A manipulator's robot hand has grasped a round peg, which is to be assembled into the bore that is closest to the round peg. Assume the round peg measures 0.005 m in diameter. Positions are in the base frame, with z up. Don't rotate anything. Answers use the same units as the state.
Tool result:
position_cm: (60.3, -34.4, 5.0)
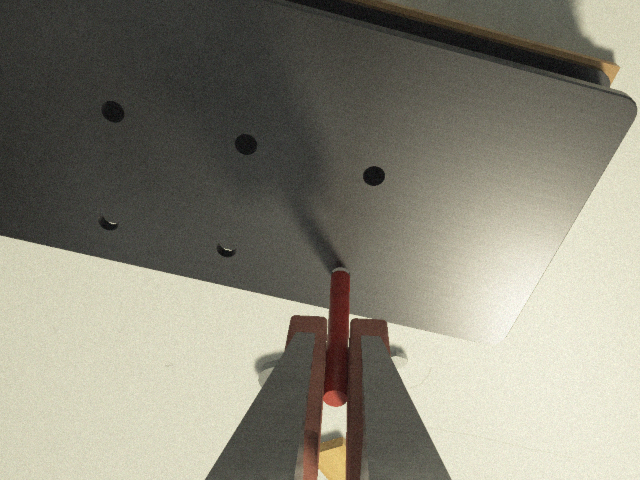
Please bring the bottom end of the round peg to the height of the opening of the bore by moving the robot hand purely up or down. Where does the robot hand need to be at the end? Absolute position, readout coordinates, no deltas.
(60.3, -34.4, 4.9)
